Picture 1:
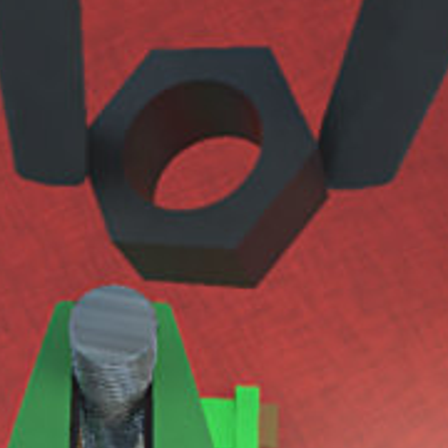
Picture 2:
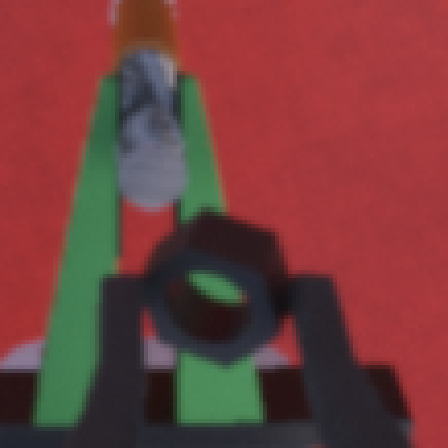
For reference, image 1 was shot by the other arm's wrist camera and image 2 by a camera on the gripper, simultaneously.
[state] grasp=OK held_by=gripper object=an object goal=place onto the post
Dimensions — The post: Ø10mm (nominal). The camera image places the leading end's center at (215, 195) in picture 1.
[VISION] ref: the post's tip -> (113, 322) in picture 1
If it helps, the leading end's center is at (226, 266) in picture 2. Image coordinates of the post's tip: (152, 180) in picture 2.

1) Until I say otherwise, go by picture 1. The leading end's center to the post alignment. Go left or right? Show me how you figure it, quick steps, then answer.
Leading end at (215, 195), post at (113, 322)
Gap along the axis ≈ 23.5 mm
Pushed straight on, it lands at (192, 323)
Its miss has a component of 78.9 px right
Scale that way ≈ 9.27 px/mm
Offset = 78.9 / 9.27 = 8.5 mm
So: Left
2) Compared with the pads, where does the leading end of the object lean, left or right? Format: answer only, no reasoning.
Right
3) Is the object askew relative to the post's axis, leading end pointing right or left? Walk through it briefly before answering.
Leading end at (215, 195)
10 mm back along its center line: (185, 132)
If it were straight, that would be at (231, 112)
The difference has a component of 44.0 px left
At about 14.05 px/mm, that's 44.0 / 14.05 = 3.1 mm
Its rear end leans asin(3.1 / 10) = 18° that way, so its leading end points right
So: Right
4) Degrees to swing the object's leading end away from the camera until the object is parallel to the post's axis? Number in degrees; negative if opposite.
-10
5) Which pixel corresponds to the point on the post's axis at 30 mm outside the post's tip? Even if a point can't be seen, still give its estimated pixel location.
(111, 142)
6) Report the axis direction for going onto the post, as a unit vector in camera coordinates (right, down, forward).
[-0.01, 0.42, 0.91]
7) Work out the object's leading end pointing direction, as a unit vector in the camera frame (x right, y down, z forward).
[0.32, 0.28, 0.91]
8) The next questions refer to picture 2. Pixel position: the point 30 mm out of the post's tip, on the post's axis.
(158, 294)
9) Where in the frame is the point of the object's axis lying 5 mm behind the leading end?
(215, 291)
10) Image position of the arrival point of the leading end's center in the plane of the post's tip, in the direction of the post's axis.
(213, 180)
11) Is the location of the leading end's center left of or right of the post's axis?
Right
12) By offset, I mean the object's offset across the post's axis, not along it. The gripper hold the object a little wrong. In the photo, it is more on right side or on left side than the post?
Right side
